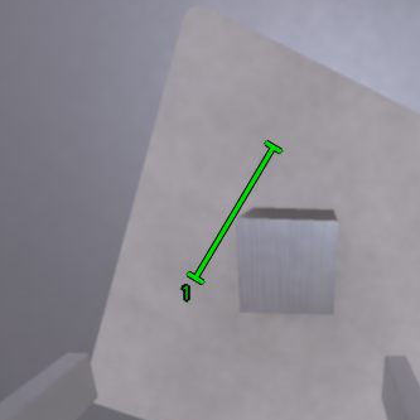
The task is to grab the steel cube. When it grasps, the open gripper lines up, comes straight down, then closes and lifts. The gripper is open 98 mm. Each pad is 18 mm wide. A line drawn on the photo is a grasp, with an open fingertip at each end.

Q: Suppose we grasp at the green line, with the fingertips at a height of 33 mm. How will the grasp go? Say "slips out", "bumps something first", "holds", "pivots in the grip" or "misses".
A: slips out
